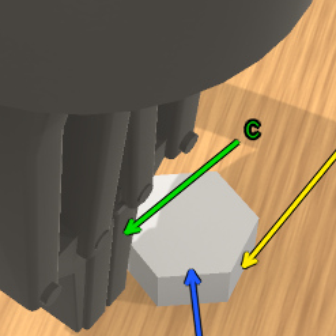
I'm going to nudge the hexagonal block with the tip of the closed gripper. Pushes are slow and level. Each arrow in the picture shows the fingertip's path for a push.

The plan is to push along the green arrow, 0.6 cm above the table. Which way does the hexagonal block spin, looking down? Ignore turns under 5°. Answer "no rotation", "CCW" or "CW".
CCW
